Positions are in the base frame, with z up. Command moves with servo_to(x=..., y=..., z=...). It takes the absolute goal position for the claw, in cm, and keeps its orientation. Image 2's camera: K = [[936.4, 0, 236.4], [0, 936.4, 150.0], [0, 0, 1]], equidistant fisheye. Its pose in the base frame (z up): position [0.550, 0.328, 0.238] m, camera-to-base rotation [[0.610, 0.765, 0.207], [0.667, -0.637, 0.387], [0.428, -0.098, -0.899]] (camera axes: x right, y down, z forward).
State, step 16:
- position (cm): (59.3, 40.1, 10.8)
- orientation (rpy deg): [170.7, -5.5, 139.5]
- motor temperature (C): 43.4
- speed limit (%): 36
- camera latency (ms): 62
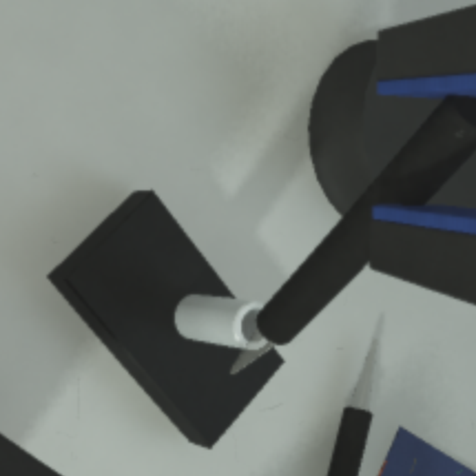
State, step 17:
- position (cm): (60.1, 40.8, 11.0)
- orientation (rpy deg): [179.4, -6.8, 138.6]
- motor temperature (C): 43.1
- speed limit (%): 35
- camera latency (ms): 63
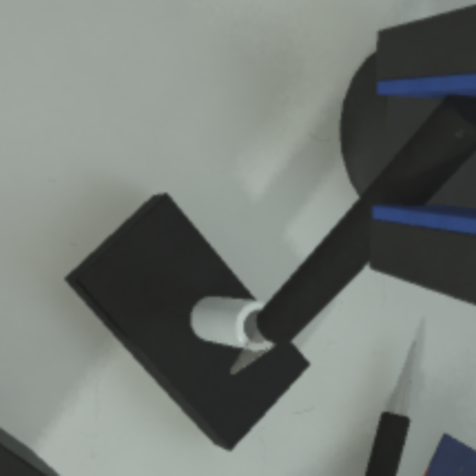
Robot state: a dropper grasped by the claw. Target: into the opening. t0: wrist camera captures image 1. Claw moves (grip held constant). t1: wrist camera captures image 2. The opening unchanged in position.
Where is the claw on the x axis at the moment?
60.1

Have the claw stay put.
servo_to(x=60.1, y=40.8, z=11.0)

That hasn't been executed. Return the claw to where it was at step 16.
servo_to(x=59.3, y=40.1, z=10.8)

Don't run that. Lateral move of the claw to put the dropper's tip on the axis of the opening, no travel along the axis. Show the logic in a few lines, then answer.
Now at (60.1, 40.8, 11.0)
Move by (-0.2, 1.3, 0.0)
x: 60.1 - 0.2 = 59.9
y: 40.8 + 1.3 = 42.1
z: 11.0 + 0.0 = 11.0
Answer: servo_to(x=59.9, y=42.1, z=11.0)
